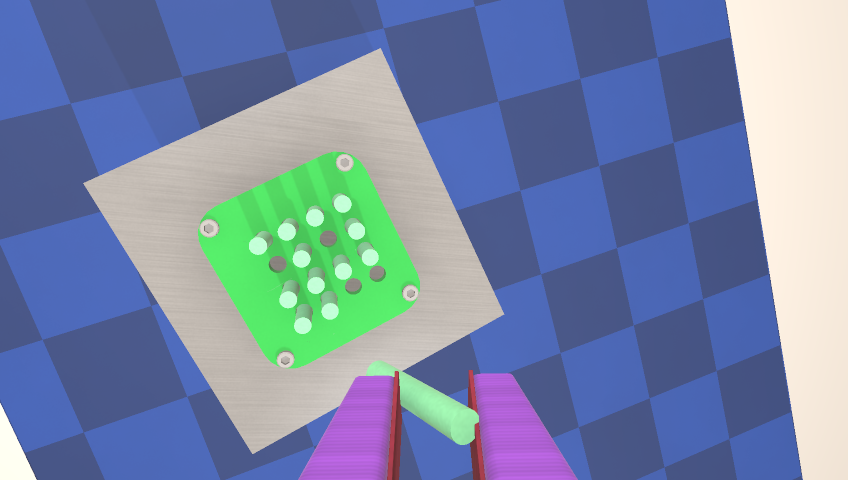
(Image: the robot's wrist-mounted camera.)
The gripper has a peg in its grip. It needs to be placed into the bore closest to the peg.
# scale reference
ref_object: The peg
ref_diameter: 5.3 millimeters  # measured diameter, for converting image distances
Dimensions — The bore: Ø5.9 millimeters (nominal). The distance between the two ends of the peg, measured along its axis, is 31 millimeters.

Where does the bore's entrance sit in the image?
x=353, y=286
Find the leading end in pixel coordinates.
x=378, y=373
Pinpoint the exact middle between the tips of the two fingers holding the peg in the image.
x=434, y=394
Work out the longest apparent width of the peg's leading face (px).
27
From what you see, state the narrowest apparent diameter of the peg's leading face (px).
23
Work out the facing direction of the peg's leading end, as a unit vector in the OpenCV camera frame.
[-0.49, -0.02, 0.87]
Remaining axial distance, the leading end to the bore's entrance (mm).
Can't tell exactly when looking along the axis: roughly 67 to 85 mm. A side view would settle it.
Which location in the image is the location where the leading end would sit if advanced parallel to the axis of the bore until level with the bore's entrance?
x=353, y=292
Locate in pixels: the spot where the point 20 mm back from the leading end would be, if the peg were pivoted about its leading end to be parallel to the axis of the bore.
x=392, y=420
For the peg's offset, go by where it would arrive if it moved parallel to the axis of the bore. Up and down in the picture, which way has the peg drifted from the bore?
Down
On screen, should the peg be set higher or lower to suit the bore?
higher
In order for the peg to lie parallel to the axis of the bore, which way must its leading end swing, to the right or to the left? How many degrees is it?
18° right
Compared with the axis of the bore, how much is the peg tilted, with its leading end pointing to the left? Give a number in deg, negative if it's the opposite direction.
18
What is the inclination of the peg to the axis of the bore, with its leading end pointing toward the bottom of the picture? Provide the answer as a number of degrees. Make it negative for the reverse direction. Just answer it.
5
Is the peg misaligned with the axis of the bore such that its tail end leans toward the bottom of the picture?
no
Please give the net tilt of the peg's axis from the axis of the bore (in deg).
18
